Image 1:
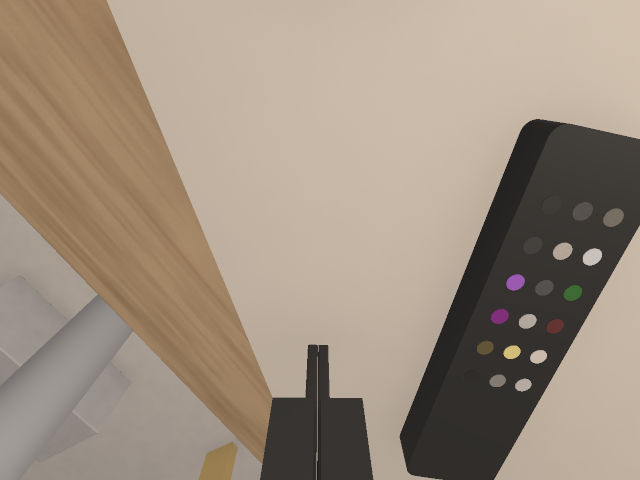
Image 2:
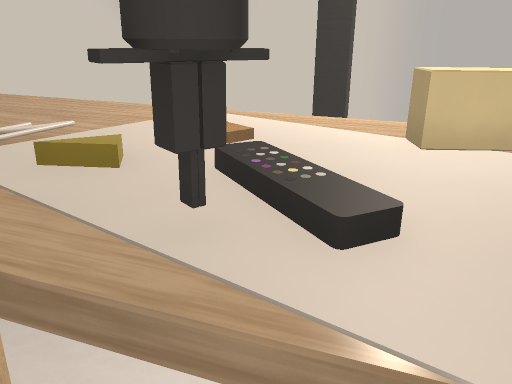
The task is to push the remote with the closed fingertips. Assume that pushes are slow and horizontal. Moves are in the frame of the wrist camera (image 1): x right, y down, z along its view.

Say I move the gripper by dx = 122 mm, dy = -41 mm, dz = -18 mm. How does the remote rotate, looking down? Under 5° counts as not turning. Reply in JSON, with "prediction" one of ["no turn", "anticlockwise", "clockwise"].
{"prediction": "clockwise"}
